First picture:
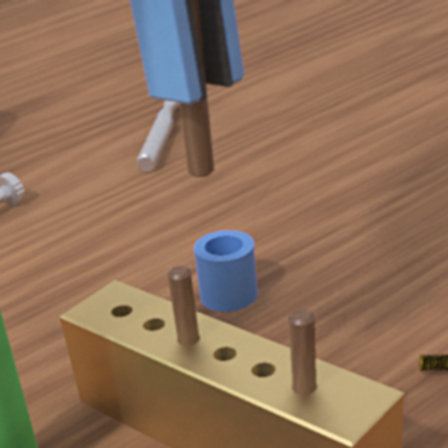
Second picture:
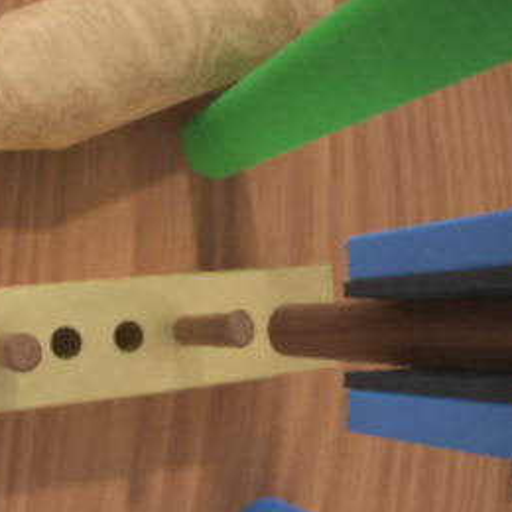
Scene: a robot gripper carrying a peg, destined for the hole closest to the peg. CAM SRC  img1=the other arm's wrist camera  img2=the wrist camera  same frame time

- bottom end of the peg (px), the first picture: [201, 173]
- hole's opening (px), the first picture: [224, 353]
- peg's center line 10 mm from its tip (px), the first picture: [196, 124]
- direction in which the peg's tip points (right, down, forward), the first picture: [0.09, 0.78, 0.62]
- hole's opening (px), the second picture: [128, 336]
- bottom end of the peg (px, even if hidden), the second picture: [283, 330]
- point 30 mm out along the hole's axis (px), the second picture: [214, 337]
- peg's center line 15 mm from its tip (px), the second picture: [382, 332]
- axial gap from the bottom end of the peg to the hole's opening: 4.52 cm
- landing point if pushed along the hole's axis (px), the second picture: [128, 331]
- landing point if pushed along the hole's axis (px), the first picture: [222, 355]
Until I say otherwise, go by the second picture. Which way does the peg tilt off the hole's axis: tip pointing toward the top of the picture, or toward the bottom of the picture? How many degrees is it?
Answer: 1° up
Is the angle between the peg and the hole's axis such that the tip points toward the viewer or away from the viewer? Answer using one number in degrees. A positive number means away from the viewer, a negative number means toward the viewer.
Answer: -1
